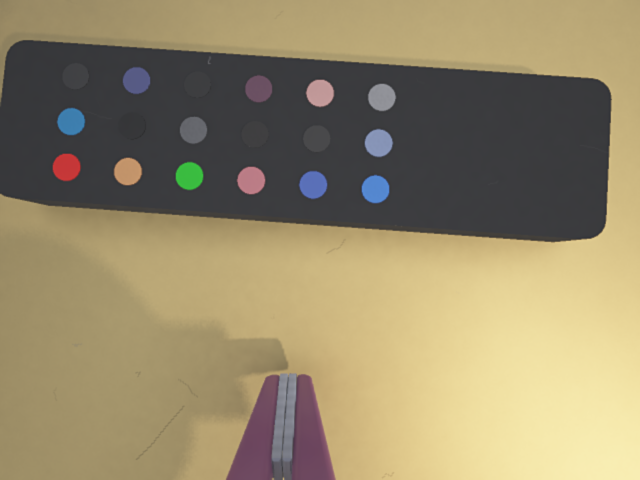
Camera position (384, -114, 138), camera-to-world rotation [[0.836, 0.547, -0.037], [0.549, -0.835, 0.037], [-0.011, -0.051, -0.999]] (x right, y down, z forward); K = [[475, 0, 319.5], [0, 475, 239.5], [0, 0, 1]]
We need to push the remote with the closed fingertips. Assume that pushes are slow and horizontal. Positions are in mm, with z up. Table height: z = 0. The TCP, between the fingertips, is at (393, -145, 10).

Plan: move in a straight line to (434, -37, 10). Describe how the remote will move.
It slides, and turns counterclockwise by about 15° (seen from above).

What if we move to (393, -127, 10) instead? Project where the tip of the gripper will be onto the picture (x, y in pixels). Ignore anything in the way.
(326, 325)

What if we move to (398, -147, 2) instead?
(301, 389)

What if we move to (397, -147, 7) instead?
(298, 393)
